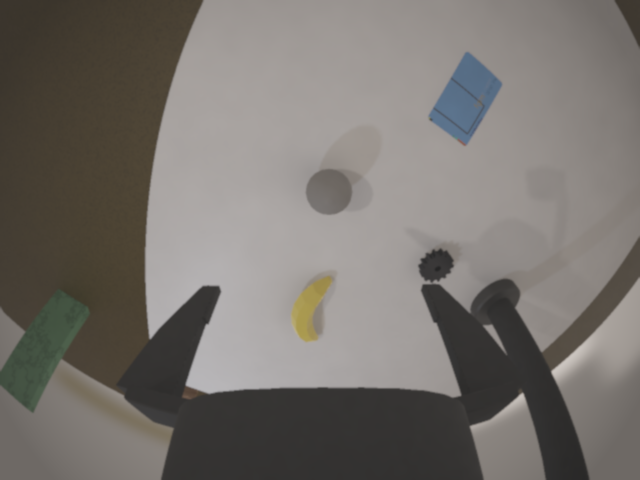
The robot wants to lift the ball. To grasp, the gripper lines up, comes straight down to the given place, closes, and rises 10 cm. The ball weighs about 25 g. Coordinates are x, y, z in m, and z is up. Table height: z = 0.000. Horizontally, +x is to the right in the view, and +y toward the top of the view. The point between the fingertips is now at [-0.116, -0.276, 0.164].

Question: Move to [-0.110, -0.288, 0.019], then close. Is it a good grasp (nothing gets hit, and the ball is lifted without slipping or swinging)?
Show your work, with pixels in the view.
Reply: Open fingertips: [278, 191] and [375, 191]
Their height above the table: 0.019 m
Way in: clear.
The fingers overlap it by 0.023 m from their tips.
Width at the pads: 0.042 m
Once gripped, the pads press on it head-on.
Weight: about 25 g
Center of mass: [329, 191], 0.001 m horizontally from the middle of where it's gripped
The pads can hold that.
Answer: Yes
